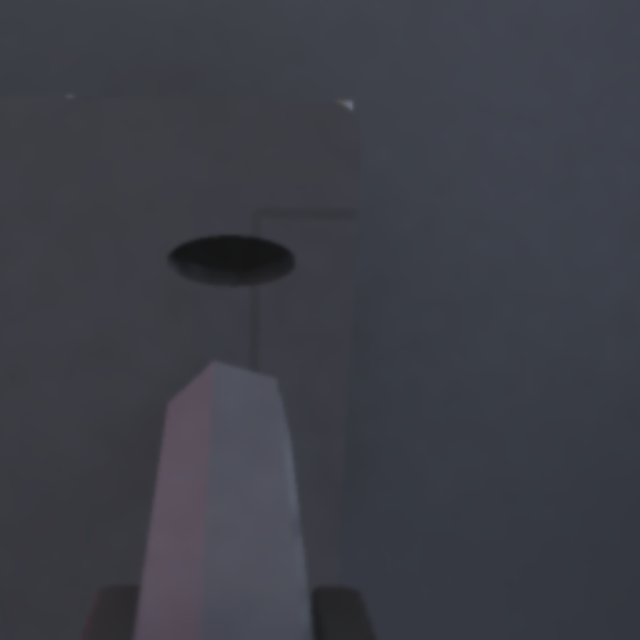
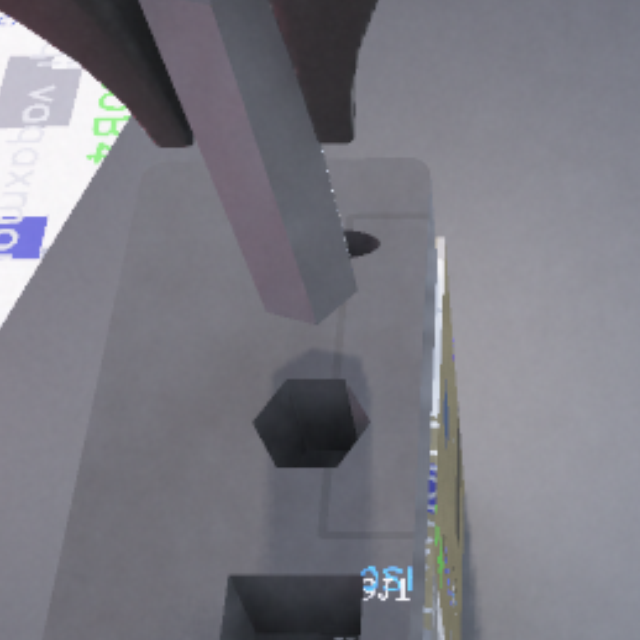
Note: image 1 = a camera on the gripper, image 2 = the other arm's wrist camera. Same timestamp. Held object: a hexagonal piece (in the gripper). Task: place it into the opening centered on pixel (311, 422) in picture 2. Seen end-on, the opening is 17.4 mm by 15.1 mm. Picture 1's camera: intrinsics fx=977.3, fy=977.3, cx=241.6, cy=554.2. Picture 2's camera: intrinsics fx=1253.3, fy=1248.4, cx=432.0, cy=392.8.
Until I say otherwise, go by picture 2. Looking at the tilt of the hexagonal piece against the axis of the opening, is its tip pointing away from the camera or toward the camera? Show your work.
If it were straight, the hexagonal piece would be seen about 39° from end-on
It's seen about 30° from end-on
Its tail end leans 39 - 30 = 9° toward the camera, so its tip points away from the camera
Answer: away
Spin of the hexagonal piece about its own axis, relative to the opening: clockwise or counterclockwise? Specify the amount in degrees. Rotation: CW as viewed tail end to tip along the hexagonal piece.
16° clockwise
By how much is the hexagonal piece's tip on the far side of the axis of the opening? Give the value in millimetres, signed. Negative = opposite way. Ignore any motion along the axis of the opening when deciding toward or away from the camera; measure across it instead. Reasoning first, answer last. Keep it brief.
Picture 2: tip at (308, 282), opening at (311, 422)
Picture 1: tip at (229, 416), opening at (229, 509)
Let g be the gap along the axis, d the offset away from picture 2's camera, and s the offset to the right in picture 2
s ≈ 4.4 mm
In picture 2 it looks 19.6 mm out along the axis: 0.54 g + 0.84 d - 0.02 s = 19.6
In picture 1 it looks -11.3 mm out along the axis: 0.33 g - 0.91 d - 0.26 s = -11.3
Solving: g = 12.2 mm, d = 15.6 mm
Answer: 15.6
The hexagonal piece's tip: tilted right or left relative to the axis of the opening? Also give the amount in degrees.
3° right
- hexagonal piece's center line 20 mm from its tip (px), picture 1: (229, 494)
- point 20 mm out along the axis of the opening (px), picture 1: (229, 564)
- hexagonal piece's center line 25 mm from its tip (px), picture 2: (277, 187)
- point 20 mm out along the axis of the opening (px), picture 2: (289, 342)
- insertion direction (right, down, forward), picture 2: [0.06, 0.54, 0.84]
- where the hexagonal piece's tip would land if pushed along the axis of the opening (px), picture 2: (319, 331)
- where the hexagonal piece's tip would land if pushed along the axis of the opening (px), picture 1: (229, 394)
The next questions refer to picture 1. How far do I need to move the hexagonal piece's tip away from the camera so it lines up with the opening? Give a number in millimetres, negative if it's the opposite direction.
16.2
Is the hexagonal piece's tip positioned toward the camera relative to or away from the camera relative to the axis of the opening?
toward
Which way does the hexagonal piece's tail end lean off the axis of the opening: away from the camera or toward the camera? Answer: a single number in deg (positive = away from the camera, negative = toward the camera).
10
